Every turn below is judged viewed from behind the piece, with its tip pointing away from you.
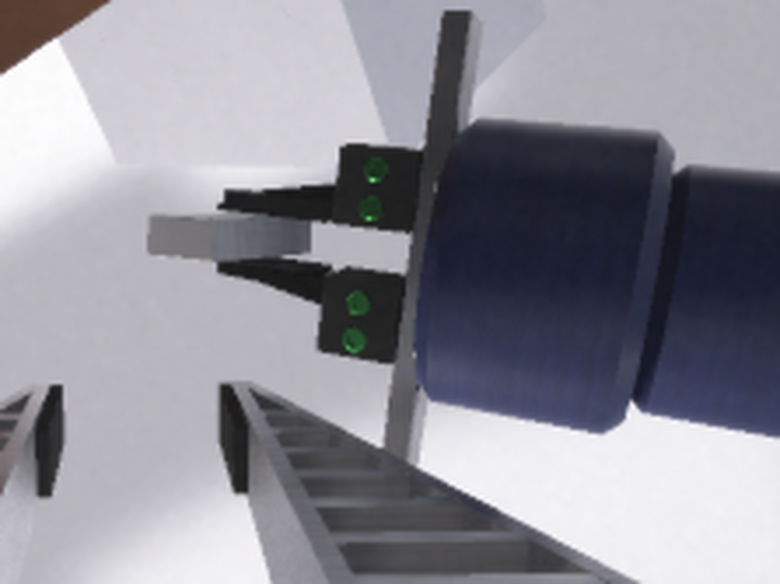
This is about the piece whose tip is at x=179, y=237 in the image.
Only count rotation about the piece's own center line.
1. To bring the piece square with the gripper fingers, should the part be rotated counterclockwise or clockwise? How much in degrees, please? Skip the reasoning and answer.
Counterclockwise, 5°
